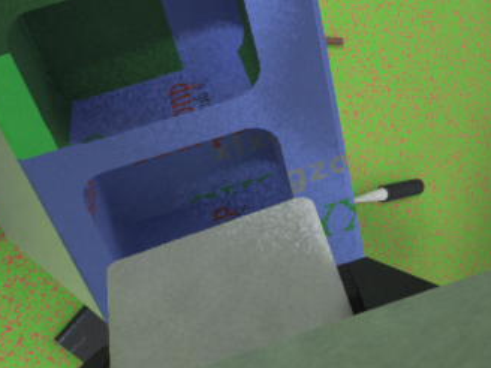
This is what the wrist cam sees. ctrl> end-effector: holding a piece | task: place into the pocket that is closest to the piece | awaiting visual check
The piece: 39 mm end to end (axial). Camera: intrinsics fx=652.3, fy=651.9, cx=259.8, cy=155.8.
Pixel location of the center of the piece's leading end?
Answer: [224, 264]
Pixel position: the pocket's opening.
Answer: [193, 202]
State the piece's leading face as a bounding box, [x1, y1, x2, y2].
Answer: [104, 193, 332, 325]
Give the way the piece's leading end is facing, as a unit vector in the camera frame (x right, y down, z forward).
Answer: [-0.20, -0.67, 0.72]
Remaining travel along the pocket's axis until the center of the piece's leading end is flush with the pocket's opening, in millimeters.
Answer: 33.2 mm
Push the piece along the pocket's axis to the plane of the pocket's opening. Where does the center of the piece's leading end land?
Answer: [202, 163]
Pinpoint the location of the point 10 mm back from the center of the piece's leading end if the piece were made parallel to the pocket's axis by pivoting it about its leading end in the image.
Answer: [234, 304]
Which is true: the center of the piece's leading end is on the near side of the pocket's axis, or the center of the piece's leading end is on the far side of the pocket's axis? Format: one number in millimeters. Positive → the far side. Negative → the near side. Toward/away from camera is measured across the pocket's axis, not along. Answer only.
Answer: -10.0
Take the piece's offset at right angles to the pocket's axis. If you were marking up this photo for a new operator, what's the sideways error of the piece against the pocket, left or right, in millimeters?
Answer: Right, 3.6 mm
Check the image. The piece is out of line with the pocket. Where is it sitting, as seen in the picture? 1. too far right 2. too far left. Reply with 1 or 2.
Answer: 1
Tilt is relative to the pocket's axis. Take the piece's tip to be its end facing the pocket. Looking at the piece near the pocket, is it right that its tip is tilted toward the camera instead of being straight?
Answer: Yes
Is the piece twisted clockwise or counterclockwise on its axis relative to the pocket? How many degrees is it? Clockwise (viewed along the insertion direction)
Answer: Counterclockwise, 5°
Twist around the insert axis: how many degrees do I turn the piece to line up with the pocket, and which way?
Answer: 5°, clockwise
